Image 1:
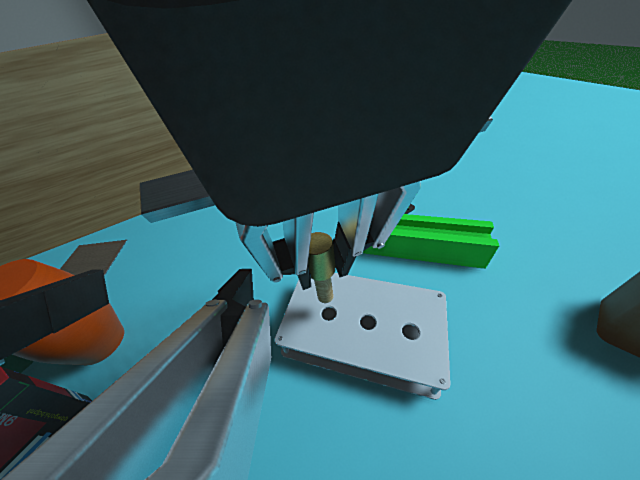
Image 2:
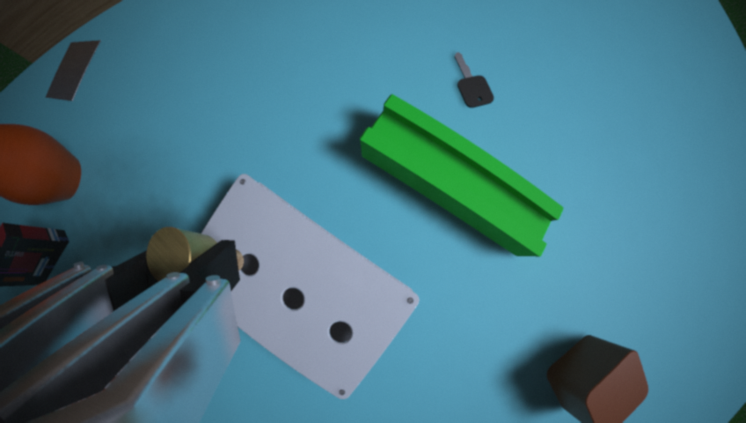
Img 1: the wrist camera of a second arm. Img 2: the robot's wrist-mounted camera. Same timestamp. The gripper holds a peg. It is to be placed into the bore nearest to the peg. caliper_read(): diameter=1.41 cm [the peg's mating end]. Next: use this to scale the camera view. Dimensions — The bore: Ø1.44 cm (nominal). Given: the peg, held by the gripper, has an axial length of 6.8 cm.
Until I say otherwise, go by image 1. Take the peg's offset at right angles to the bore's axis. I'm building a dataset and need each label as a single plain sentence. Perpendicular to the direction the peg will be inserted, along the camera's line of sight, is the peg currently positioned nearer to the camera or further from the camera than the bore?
It is positioned further from the camera.
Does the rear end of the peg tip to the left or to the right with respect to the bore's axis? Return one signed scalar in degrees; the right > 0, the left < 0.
-1
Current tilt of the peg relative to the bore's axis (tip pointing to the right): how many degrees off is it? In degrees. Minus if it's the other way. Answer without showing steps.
+1
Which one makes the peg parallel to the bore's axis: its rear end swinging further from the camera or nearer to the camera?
nearer
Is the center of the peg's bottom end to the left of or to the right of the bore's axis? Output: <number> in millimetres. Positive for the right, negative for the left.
-1
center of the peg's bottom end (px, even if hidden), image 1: [325, 297]
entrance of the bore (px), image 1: [328, 313]
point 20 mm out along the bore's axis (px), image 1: [327, 302]
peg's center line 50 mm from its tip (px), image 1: [319, 259]
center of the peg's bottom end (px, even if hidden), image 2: [233, 260]
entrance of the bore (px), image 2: [248, 264]
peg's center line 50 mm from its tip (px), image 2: [189, 257]
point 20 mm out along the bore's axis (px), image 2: [235, 265]
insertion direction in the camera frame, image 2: [0.01, 0.13, 0.99]
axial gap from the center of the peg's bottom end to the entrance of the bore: 23 mm
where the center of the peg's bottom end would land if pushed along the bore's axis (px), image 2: [248, 259]
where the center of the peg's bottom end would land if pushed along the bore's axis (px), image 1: [327, 310]
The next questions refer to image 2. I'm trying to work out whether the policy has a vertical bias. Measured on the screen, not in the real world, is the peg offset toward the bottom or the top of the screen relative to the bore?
Top
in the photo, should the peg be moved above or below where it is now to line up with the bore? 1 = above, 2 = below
2
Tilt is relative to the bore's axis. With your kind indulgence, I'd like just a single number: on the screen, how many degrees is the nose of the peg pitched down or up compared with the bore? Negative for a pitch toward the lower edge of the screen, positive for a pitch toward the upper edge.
-3°
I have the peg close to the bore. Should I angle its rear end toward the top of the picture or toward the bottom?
Bottom
